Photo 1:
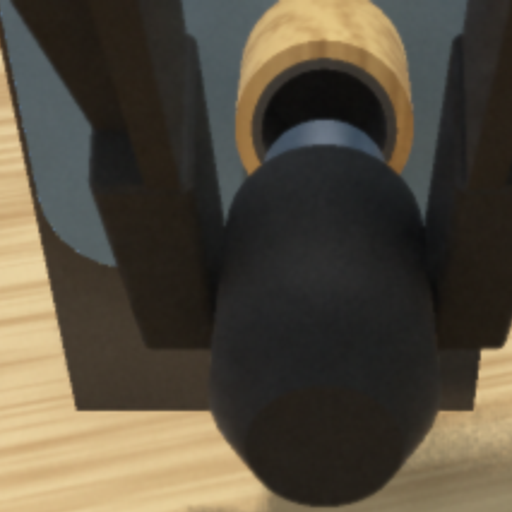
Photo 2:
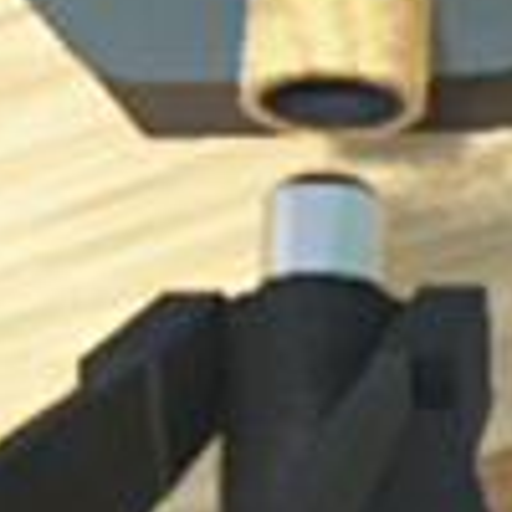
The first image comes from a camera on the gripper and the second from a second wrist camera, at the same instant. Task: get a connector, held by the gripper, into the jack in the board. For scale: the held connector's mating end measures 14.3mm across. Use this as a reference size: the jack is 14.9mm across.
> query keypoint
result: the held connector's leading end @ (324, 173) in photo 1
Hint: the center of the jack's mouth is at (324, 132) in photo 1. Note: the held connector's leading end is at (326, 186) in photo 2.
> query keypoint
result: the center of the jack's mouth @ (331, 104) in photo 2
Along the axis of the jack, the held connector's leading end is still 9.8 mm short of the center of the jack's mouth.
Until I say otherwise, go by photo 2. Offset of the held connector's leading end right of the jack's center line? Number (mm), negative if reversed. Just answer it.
0.0

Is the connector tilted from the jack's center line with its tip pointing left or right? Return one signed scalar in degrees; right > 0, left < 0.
0
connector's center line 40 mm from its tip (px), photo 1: (324, 396)
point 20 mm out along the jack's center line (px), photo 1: (324, 221)
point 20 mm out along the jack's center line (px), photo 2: (321, 274)
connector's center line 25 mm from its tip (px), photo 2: (316, 408)
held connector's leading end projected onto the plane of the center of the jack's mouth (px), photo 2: (332, 104)
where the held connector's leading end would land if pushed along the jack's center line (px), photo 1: (324, 132)
